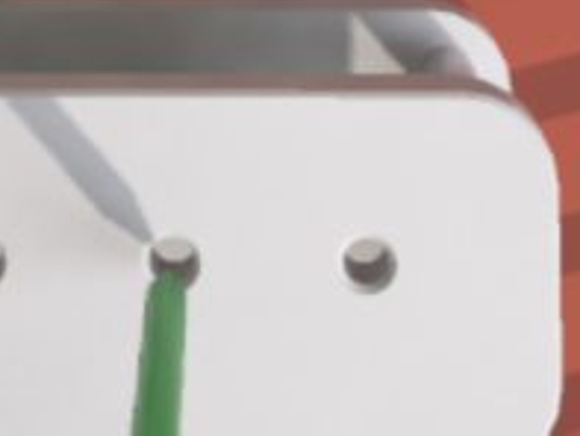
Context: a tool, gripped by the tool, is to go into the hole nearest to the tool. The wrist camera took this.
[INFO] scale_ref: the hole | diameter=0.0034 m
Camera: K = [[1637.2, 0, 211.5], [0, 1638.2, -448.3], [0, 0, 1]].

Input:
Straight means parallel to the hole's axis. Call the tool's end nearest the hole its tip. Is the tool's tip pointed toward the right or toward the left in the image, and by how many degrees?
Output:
Toward the left, 2°
